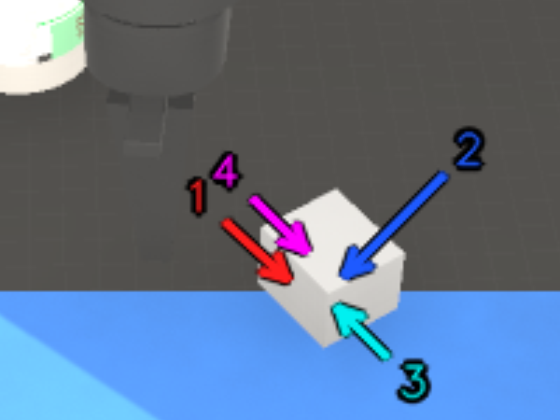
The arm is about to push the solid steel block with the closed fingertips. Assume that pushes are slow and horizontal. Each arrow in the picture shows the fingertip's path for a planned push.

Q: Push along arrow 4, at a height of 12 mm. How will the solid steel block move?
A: It slides along with almost no turn.
